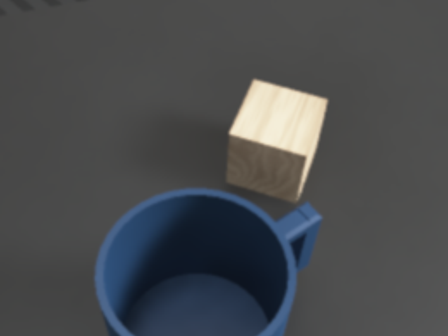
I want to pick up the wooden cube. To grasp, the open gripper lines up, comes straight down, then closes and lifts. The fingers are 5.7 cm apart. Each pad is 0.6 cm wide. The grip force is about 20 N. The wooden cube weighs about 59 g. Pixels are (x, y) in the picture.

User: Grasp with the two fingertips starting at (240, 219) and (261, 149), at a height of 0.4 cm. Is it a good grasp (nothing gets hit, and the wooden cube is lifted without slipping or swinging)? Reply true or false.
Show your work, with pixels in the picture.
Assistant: Way in: a finger hits the wooden cube at (272, 100).
Answer: false
